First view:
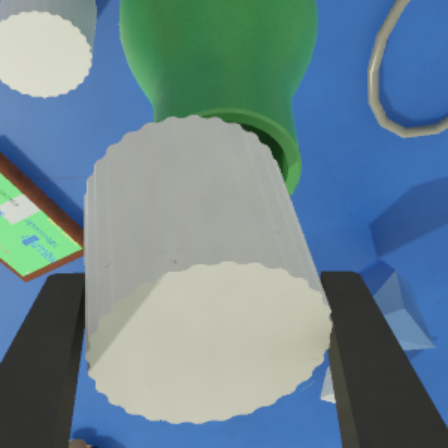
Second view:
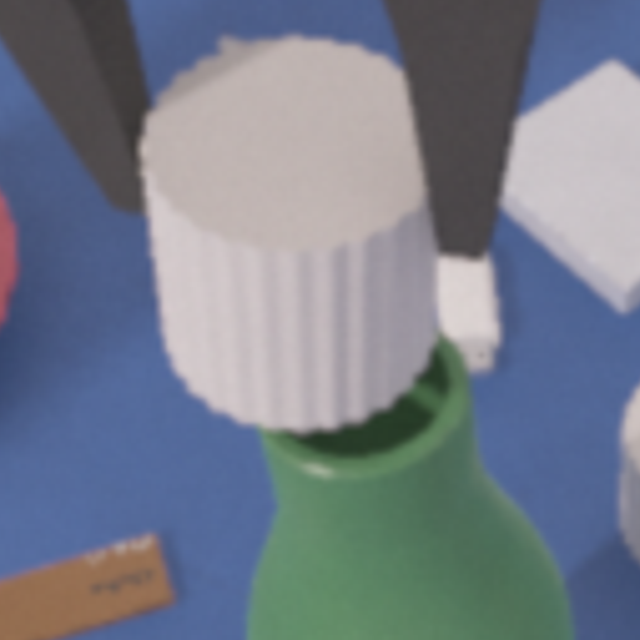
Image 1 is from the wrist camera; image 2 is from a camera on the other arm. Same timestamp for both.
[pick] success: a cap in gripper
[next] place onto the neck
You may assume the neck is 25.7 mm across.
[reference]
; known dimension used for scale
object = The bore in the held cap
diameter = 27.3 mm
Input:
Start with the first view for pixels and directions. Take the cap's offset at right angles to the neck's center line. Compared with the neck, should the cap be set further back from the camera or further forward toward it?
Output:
Further back
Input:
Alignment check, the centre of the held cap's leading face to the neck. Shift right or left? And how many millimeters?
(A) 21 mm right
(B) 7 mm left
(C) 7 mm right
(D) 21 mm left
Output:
C
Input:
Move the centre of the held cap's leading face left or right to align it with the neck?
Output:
Right
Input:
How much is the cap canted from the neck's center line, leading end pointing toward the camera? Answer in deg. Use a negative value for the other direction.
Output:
0
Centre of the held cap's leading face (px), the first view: (184,196)
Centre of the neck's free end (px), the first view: (225,172)
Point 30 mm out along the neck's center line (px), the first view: (232,318)
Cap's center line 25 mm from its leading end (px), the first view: (207,324)
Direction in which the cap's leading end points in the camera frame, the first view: [-0.14, -0.55, 0.82]
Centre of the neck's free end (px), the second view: (360,387)
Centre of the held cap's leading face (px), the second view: (300,323)
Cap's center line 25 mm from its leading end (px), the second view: (295,167)
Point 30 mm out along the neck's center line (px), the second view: (323,201)
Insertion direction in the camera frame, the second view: [0.11, 0.62, 0.78]
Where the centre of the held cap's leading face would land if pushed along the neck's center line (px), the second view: (310,367)
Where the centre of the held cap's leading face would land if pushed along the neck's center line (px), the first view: (184,164)
